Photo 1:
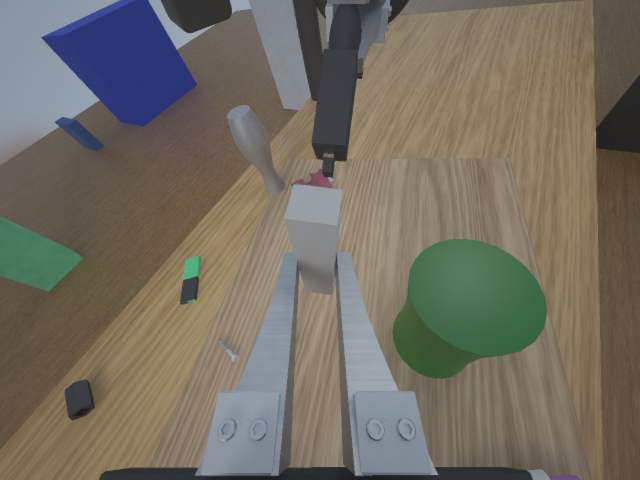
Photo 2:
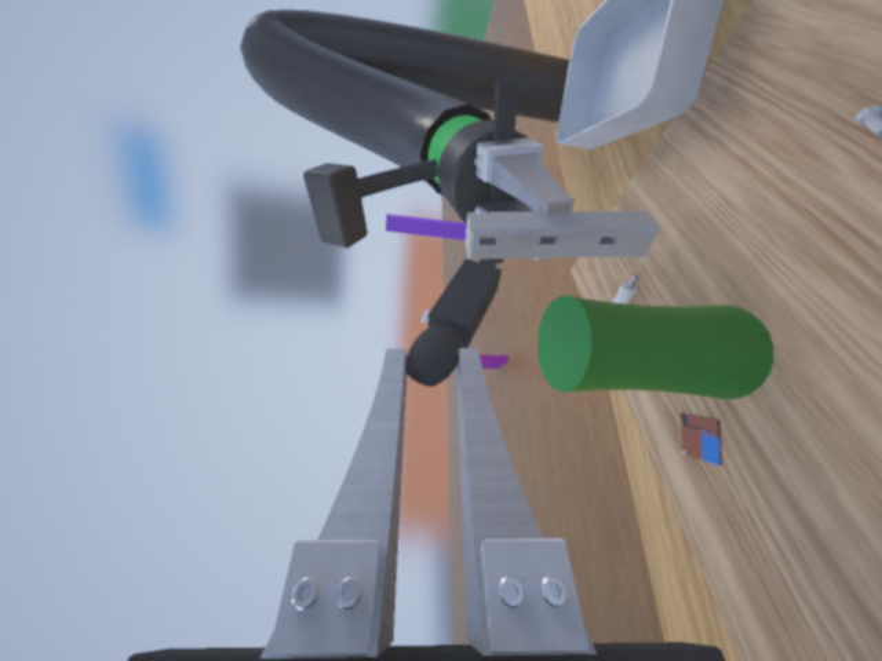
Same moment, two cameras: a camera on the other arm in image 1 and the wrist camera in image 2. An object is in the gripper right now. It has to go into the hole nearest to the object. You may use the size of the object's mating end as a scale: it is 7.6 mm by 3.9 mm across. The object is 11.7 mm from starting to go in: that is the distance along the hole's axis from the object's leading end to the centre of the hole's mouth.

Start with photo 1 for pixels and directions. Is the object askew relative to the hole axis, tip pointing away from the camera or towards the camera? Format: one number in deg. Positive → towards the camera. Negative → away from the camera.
-25

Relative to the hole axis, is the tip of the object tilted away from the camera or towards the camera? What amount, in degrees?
Away, 25°

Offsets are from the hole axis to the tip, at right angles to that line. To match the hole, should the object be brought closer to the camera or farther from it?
Farther
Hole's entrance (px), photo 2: (488, 241)
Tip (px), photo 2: (488, 263)

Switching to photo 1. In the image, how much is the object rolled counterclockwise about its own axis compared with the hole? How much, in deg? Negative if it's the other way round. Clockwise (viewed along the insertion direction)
-1
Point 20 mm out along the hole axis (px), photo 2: (492, 268)
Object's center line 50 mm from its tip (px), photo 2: (443, 339)
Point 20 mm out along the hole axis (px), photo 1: (320, 160)
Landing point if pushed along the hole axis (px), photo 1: (322, 198)
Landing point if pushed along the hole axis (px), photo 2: (485, 248)
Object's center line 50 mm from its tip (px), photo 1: (342, 55)
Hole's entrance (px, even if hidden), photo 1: (312, 198)
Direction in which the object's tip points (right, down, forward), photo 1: [-0.13, 0.99, -0.03]
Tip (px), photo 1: (327, 174)

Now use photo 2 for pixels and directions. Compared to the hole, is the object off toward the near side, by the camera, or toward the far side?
Toward the far side, 4 mm.

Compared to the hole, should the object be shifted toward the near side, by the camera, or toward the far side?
Toward the near side, 4 mm.
